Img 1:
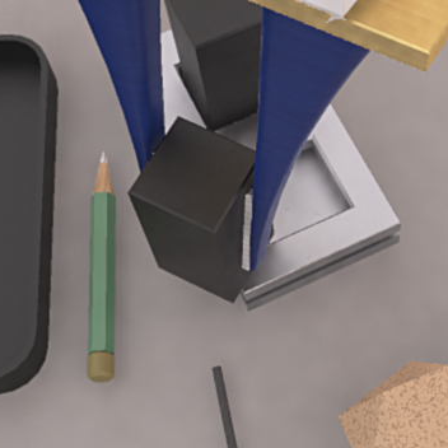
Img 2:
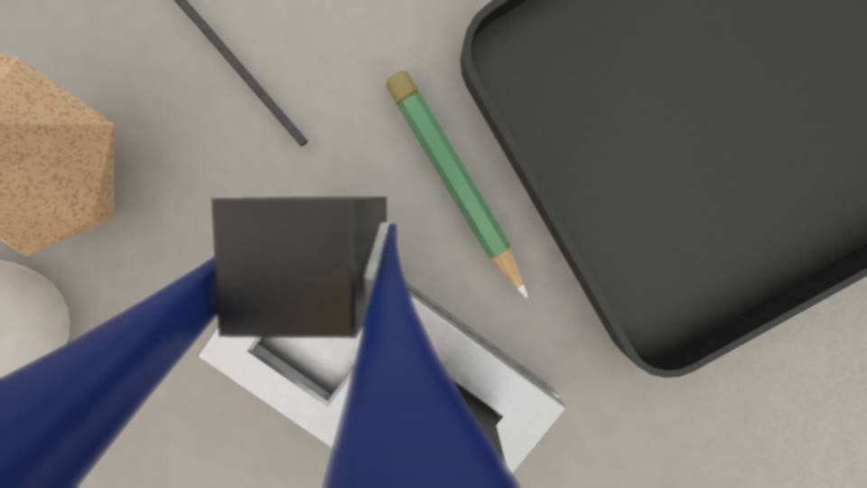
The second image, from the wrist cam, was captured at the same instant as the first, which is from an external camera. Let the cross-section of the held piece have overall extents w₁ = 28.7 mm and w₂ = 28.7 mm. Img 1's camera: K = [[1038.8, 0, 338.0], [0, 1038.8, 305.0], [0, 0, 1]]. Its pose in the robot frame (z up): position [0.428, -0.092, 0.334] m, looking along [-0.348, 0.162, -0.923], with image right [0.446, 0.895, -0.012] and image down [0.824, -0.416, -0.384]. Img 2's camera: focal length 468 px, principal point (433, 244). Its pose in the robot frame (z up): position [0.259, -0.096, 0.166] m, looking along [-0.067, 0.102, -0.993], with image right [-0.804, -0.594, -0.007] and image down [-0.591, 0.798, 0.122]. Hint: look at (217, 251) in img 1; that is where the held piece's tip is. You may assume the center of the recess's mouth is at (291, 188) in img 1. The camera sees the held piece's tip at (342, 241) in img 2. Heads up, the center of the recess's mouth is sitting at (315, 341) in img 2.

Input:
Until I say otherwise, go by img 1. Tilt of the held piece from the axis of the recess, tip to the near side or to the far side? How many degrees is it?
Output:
Far side, 1°
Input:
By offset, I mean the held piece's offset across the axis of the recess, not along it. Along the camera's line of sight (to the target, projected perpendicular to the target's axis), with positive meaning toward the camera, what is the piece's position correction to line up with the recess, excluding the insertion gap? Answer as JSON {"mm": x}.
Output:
{"mm": -19.9}
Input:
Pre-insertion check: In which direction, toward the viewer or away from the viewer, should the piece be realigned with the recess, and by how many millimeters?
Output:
Away from the viewer, 19.9 mm
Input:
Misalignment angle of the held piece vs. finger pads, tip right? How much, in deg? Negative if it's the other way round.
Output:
-1
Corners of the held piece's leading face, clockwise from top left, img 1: (202, 203), (271, 235), (232, 301), (161, 267)
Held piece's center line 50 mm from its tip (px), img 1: (198, 181)
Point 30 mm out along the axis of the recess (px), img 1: (286, 142)
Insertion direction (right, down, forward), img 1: [0.01, 0.38, 0.92]
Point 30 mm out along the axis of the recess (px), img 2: (286, 377)
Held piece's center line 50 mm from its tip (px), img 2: (292, 265)
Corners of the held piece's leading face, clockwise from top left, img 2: (299, 199), (384, 199), (385, 283), (301, 283)
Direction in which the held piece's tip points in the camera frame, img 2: [0.02, -0.11, 0.99]
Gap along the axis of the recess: 1.9 mm
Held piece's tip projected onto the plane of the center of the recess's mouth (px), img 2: (344, 241)
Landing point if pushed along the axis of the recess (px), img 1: (217, 253)
